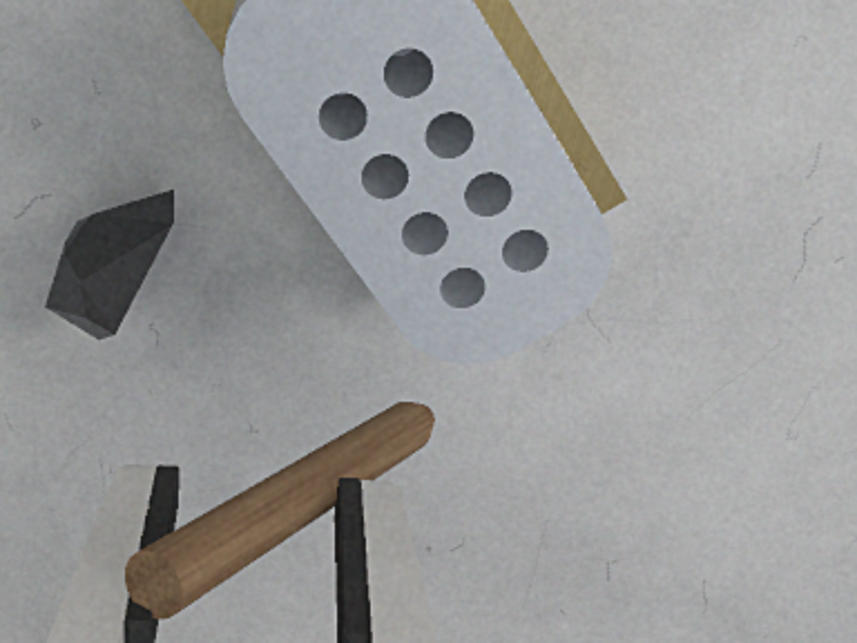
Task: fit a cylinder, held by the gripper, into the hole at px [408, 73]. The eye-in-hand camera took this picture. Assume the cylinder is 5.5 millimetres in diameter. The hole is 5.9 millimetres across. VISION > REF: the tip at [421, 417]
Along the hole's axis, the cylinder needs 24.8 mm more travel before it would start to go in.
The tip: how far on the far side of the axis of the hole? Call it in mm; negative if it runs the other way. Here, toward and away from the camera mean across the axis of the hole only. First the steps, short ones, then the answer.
Tip at [421, 417], hole at [408, 73]
Gap along the axis ≈ 24.8 mm
Pushed straight in, it lands at [405, 314]
Its miss has a component of 235.2 px to the far side
Scale that way ≈ 7.55 px/mm
Offset = 235.2 / 7.55 = 31.2 mm
So: 31.2

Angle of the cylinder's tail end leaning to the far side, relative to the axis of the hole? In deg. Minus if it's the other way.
-21

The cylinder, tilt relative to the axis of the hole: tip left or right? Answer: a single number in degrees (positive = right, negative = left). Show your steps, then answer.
Tip at [421, 417]
30 mm back along its center line: [277, 507]
If it were straight, that would be at [450, 603]
The difference has a component of 151.3 px left
At about 11.29 px/mm, that's 151.3 / 11.29 = 13.4 mm
Its tail end leans asin(13.4 / 30) = 27° that way, so its tip points right
So: 27
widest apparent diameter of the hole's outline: 51 px
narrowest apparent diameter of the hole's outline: 48 px
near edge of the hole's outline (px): [403, 48]
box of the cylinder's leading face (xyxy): [408, 403, 434, 432]
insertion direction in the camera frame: [0.01, -0.48, 0.88]
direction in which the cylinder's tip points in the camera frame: [0.51, -0.21, 0.83]
